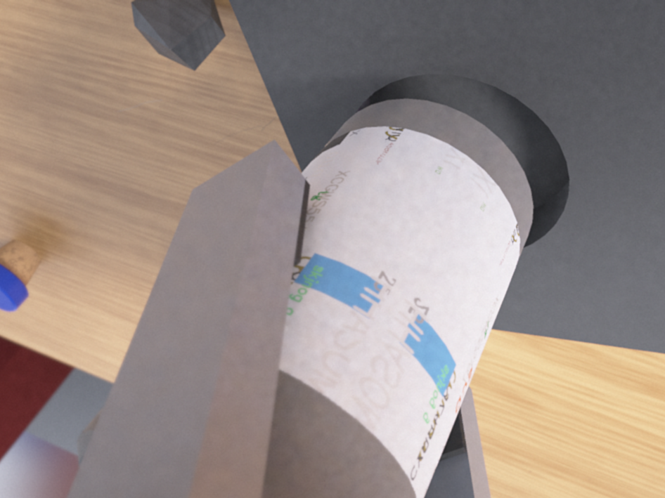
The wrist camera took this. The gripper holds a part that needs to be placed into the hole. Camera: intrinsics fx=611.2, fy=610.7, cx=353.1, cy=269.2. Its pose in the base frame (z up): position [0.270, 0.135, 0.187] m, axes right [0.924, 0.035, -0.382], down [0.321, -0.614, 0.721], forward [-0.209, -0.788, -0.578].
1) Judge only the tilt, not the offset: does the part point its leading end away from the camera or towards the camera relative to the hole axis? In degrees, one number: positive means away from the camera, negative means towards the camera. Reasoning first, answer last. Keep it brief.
If it were straight, the part would be seen about 45° from end-on
It's seen about 42° from end-on
Its tail end leans 45 - 42 = 3° towards the camera, so its leading end points away from the camera
Answer: +3
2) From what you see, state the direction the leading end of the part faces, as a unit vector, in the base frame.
[0.05, -0.07, -1.00]
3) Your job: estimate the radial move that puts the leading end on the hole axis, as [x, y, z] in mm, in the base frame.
[2.4, -5.8, 0.0]
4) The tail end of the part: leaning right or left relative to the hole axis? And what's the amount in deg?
left, 4°
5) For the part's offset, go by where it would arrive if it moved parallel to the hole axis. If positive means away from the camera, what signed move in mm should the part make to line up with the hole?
+5.3 mm
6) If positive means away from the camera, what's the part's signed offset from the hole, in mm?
-5.3 mm
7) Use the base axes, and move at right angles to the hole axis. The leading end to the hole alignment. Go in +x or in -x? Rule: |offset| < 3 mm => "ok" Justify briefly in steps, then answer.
Move right ≈ 3.3 mm, along [0.98, -0.18, 0.00]
Move away from the camera ≈ 5.3 mm, along [-0.18, -0.98, 0.00]
x: 3.3 × 0.98 + 5.3 × -0.18 = 2.3 mm
Answer: ok
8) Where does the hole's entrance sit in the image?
[450, 176]
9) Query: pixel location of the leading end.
[427, 191]
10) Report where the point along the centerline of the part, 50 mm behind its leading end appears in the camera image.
[324, 361]
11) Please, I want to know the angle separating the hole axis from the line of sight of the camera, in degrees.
43°
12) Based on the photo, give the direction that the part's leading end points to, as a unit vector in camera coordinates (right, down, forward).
[0.43, -0.66, 0.62]
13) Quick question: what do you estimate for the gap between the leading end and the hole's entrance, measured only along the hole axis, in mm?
13.2 mm
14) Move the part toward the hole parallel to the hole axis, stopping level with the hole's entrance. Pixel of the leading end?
[445, 155]
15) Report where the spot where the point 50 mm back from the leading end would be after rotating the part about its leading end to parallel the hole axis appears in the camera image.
[338, 377]
